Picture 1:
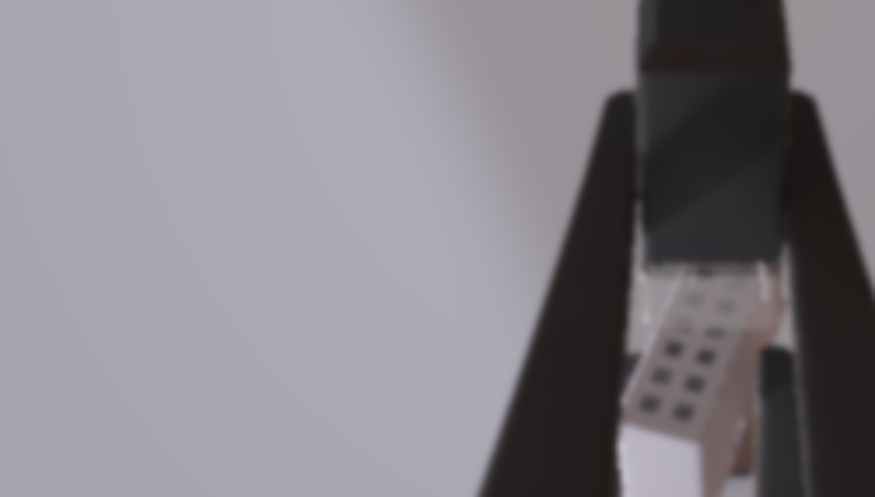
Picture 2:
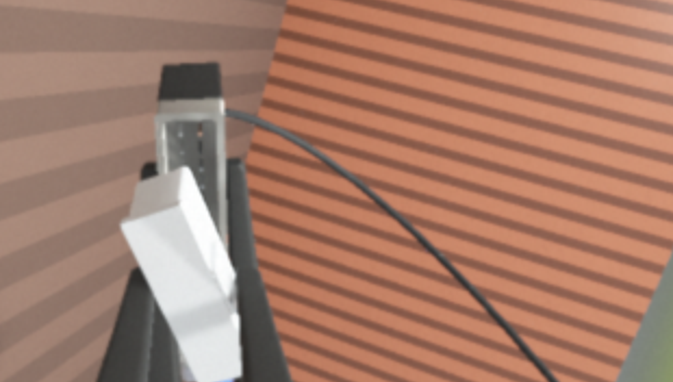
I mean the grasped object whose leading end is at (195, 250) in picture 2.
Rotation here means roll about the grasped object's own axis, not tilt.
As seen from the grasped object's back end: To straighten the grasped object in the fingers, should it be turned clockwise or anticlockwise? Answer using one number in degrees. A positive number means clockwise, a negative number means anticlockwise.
+22

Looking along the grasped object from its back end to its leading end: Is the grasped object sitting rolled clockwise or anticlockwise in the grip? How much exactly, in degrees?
22° anticlockwise
